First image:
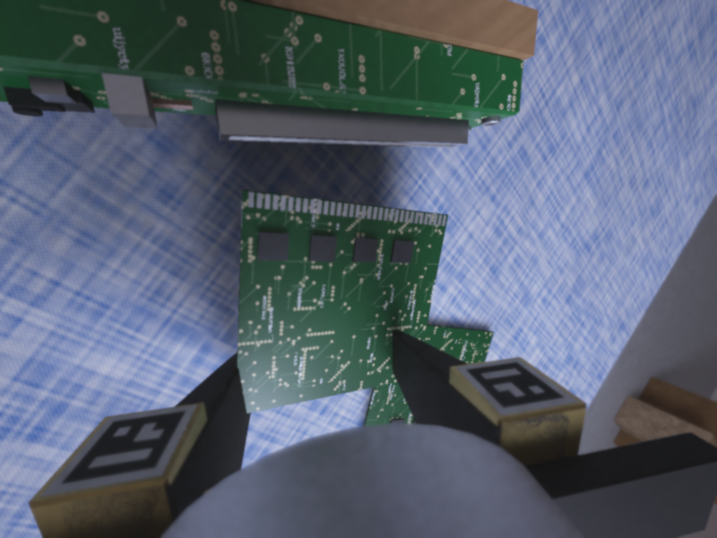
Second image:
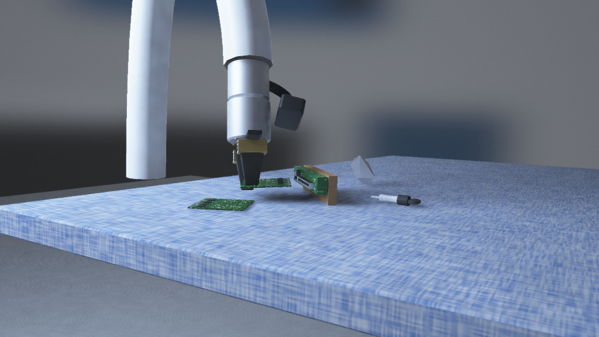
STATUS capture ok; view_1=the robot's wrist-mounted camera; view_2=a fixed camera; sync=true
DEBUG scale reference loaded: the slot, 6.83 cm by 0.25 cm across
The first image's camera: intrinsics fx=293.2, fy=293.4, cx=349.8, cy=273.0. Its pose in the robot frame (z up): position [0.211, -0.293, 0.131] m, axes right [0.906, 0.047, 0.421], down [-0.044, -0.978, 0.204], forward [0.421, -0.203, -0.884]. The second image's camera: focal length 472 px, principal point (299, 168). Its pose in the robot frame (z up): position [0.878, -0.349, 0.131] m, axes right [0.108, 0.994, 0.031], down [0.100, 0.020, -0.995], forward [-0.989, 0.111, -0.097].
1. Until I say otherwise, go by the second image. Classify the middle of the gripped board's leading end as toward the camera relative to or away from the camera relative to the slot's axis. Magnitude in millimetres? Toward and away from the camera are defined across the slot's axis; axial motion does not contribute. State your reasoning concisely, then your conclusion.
The second image: leading end at (290, 182), slot at (302, 182)
The first image: leading end at (362, 204), slot at (360, 142)
Let g be the gap along the axis, d the offset away from the second image's camera, and s the offset downward in the second image
s ≈ 0.0 mm
In the second image it looks 16.6 mm out along the axis: 0.98 g + 0.22 d = 16.6
In the first image it looks 0.0 mm across the axis (right is positive): -0.94 d - 0.34 s = 0.0
Solving: g = 16.9 mm, d = 0.0 mm
Final answer: 0.0 mm
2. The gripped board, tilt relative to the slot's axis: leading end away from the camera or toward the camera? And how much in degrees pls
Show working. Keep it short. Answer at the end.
If it were straight, the gripped board would be seen about 79° from end-on
It's seen about 88° from end-on
Its tail end leans 88 - 79 = 9° away from the camera, so its leading end points toward the camera
Final answer: toward, 9 deg
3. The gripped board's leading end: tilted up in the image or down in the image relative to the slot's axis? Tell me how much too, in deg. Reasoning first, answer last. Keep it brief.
Leading end at (290, 182)
50 mm back along its center line: (253, 183)
If it were straight, that would be at (253, 181)
The difference has a component of 1.4 px down in the image
At about 0.75 px/mm, that's 1.4 / 0.75 = 1.9 mm
Its tail end leans asin(1.9 / 50) = 2° that way, so its leading end points up in the image
Final answer: up, 2 deg
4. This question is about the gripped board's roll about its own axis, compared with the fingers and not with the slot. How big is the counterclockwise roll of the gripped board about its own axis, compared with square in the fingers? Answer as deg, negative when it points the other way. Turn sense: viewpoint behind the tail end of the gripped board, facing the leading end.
-16
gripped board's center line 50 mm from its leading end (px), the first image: (343, 355)
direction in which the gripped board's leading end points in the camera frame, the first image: [0.12, -0.97, -0.23]
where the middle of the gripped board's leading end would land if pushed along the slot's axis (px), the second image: (302, 182)
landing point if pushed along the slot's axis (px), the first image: (360, 142)
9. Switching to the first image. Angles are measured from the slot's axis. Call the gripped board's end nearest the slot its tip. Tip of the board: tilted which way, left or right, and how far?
9° to the right
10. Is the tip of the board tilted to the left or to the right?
The tip is tilted to the right.
